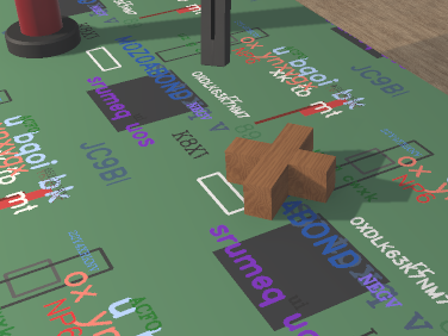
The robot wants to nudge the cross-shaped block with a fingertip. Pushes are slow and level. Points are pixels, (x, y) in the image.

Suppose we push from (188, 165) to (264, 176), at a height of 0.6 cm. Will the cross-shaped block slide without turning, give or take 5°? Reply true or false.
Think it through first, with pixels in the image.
In the image, it goes mostly right.
The center of mass is at (280, 169). Projected to the push's height, it's at (280, 178).
The push's line passes through the center of mass.
Pushing right, through the center of mass, slides it with almost no turn.
Answer: true
